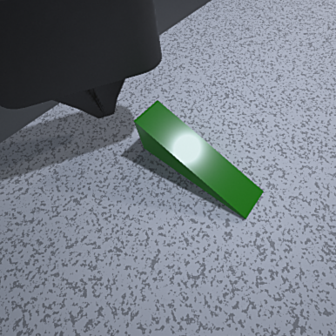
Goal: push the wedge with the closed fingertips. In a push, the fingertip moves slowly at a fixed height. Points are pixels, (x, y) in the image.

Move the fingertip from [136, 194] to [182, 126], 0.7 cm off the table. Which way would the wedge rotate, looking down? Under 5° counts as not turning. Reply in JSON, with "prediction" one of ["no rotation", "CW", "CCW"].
{"prediction": "CW"}

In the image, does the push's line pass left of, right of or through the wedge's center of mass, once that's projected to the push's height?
Left of it

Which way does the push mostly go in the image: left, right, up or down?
up
